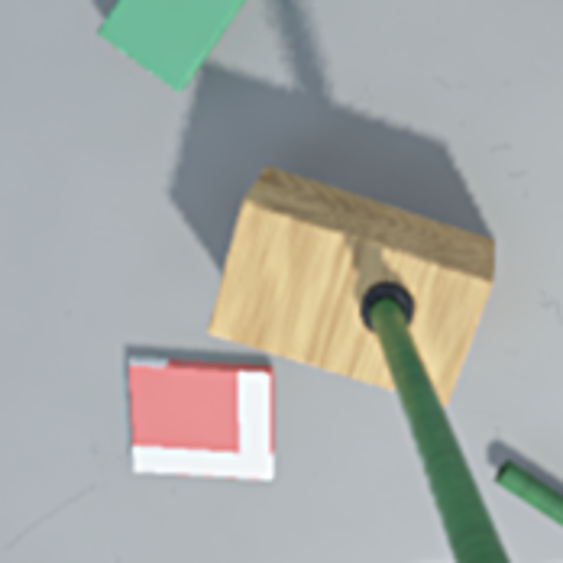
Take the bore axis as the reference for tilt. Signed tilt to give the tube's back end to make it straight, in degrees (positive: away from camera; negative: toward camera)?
+8°
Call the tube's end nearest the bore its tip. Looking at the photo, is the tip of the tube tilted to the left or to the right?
To the left.
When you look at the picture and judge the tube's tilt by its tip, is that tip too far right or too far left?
The tip is too far left.
